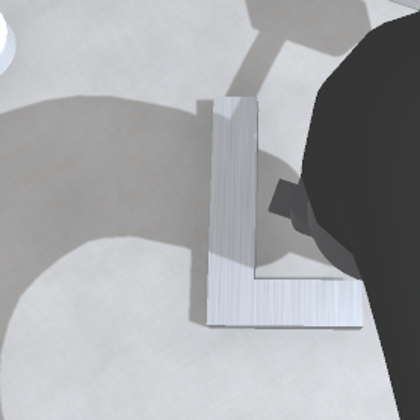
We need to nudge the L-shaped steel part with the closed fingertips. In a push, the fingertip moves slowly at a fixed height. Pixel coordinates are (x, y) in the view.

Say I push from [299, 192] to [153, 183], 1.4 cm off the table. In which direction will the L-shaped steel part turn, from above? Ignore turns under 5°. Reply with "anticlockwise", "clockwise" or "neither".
anticlockwise

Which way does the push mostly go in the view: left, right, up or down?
left
